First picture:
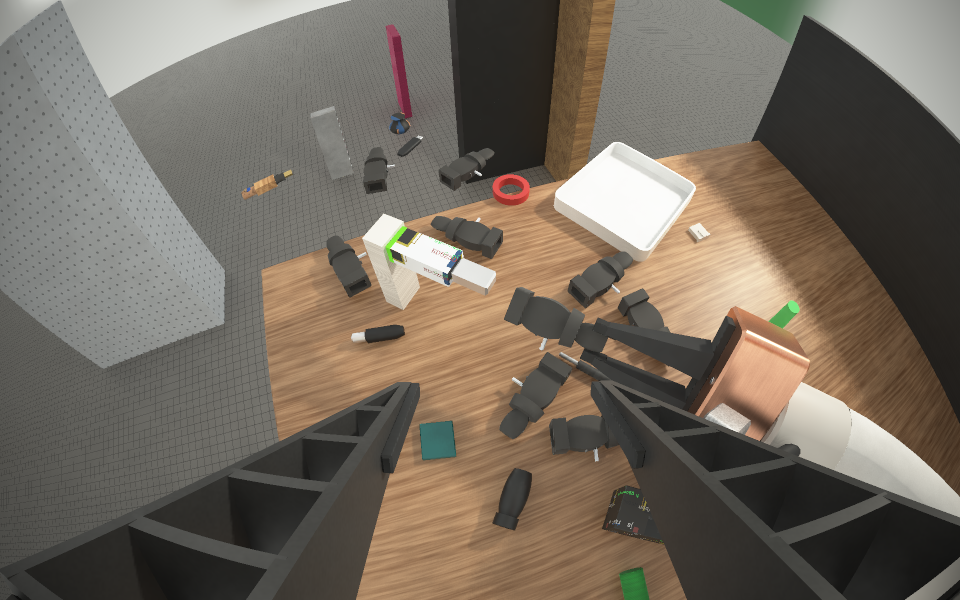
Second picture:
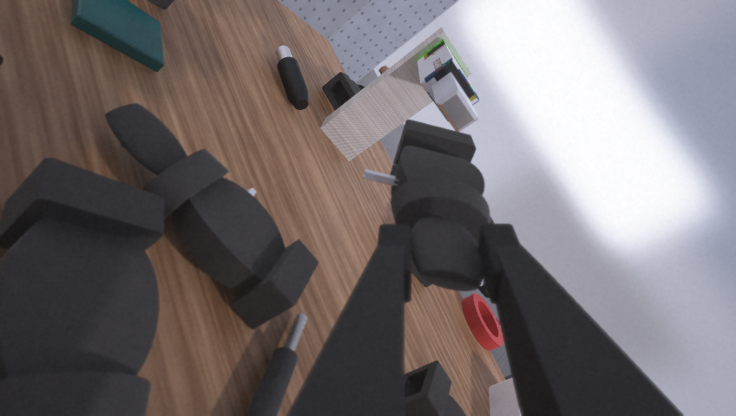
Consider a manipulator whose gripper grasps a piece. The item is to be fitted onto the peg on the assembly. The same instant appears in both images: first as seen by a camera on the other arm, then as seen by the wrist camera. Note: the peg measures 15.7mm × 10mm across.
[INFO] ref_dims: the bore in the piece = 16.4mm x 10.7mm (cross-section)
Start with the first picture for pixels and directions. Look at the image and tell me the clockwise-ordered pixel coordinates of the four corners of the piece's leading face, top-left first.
(516, 287), (522, 286), (509, 317), (503, 319)

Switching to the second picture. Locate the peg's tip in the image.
(457, 112)

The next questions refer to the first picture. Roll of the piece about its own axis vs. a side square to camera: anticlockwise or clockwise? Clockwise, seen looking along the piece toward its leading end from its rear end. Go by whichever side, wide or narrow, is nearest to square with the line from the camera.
Anticlockwise

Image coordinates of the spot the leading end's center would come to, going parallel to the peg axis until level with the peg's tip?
(492, 294)

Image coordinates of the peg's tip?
(492, 284)

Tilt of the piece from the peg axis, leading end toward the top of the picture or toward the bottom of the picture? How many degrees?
0 degrees

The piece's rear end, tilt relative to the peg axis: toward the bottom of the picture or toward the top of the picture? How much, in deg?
0 degrees

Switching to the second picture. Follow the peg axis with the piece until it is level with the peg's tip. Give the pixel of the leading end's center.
(429, 134)

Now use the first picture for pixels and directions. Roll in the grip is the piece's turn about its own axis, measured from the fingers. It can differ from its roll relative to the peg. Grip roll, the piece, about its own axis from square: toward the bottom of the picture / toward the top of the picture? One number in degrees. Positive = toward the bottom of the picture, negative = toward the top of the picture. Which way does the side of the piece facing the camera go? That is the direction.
-16

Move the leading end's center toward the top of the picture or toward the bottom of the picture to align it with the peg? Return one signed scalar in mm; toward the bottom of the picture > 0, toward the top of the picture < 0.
-6

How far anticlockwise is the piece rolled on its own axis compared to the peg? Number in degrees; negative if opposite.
+38

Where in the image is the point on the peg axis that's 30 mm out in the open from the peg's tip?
(530, 301)

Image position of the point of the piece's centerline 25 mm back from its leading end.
(544, 316)

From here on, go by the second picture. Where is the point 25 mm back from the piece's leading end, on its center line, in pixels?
(436, 181)

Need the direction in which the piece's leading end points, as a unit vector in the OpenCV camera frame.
[0.07, -0.51, 0.85]

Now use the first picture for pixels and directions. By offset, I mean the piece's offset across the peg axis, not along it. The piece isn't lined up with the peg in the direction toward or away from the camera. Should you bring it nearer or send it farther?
Nearer

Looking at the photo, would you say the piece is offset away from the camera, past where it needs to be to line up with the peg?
Yes

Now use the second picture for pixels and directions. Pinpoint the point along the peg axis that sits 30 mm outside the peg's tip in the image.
(468, 140)

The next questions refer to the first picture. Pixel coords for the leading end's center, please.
(512, 302)

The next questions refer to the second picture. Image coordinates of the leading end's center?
(431, 150)

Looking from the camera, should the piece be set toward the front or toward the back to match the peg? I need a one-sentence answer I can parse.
It should be set toward the front.
